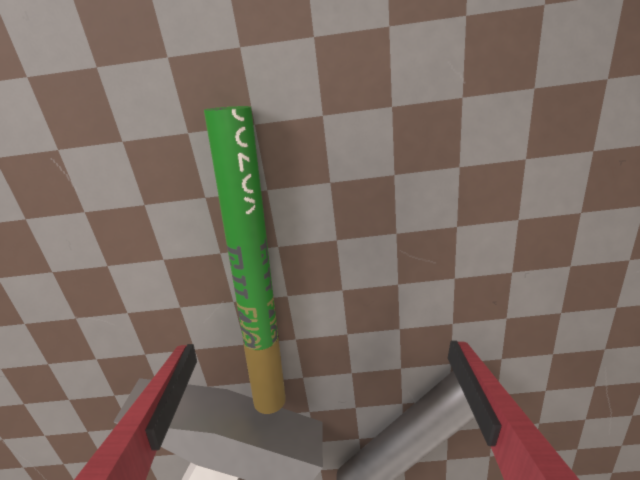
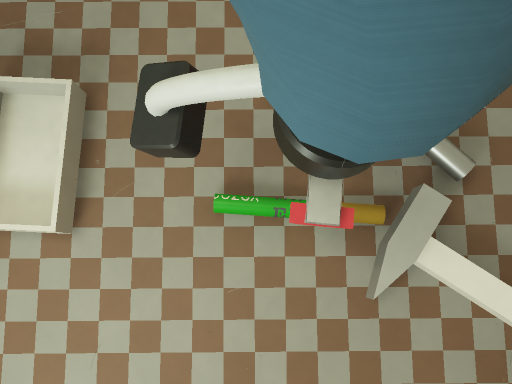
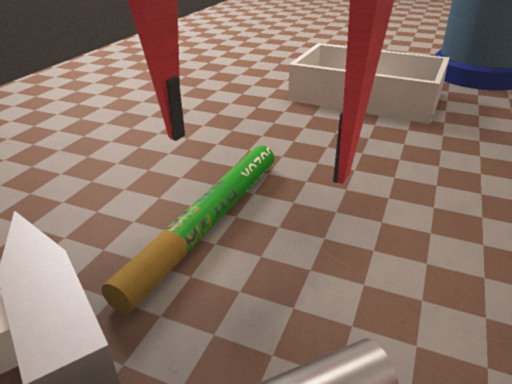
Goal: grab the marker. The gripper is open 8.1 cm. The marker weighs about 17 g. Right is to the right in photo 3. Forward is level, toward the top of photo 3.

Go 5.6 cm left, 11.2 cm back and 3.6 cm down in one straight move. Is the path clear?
No.
